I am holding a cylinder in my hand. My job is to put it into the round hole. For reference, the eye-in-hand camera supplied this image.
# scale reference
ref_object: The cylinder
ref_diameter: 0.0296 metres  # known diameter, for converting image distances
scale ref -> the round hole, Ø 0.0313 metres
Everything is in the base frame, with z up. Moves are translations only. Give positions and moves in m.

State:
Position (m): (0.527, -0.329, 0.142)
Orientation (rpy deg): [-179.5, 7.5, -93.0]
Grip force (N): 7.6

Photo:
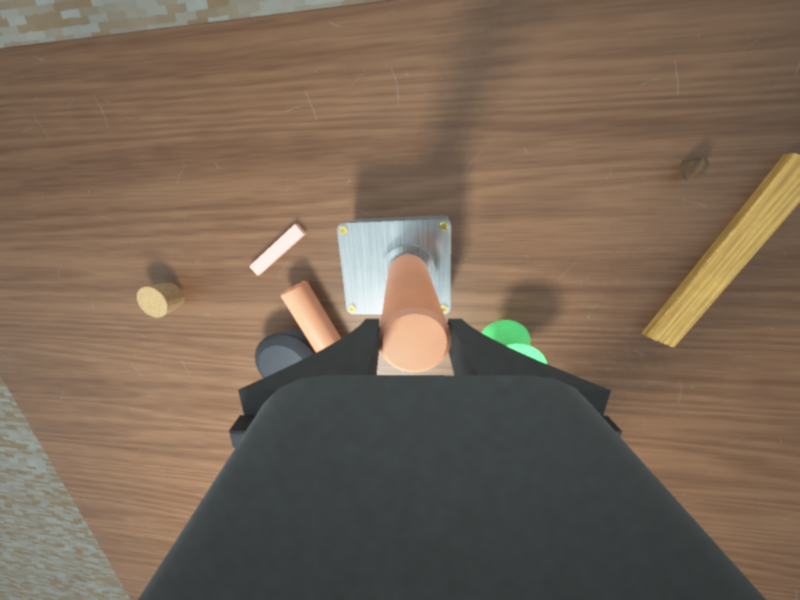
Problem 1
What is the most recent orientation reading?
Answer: [-179.5, 7.5, -93.0]
